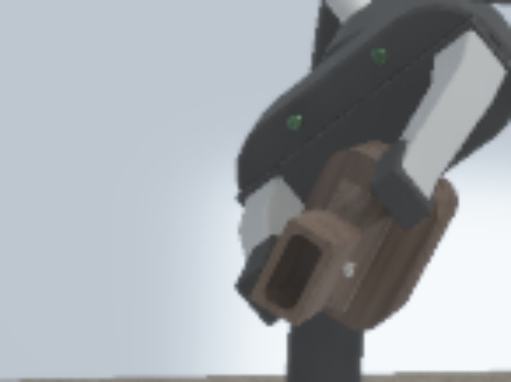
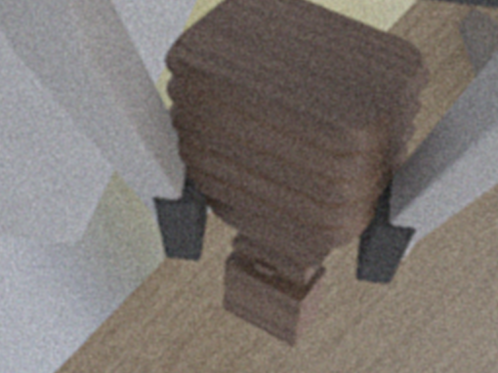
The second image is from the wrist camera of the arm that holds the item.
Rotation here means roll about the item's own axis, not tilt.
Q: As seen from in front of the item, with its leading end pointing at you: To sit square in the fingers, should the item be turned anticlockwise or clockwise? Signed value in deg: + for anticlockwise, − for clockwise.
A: -25.8
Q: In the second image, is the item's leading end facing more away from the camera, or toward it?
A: Away
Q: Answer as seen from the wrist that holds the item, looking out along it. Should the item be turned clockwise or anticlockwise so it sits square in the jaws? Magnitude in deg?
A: 25.8° anticlockwise
